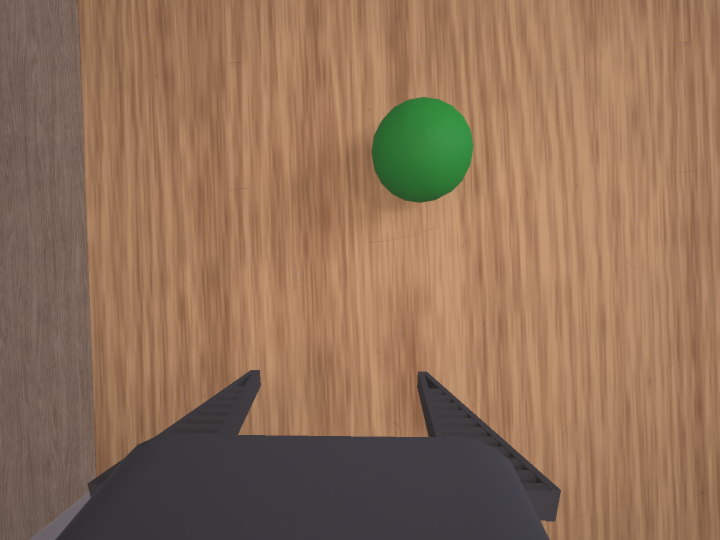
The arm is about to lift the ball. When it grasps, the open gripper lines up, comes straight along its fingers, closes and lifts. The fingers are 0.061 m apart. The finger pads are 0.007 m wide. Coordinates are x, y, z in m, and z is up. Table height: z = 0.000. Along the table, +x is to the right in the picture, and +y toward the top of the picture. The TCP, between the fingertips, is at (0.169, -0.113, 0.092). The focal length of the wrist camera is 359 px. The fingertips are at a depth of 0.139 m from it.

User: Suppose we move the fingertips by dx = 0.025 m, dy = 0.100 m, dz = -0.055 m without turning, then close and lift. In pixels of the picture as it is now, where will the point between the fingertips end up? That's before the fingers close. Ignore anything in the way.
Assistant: (393, 161)

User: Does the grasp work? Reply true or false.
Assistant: false
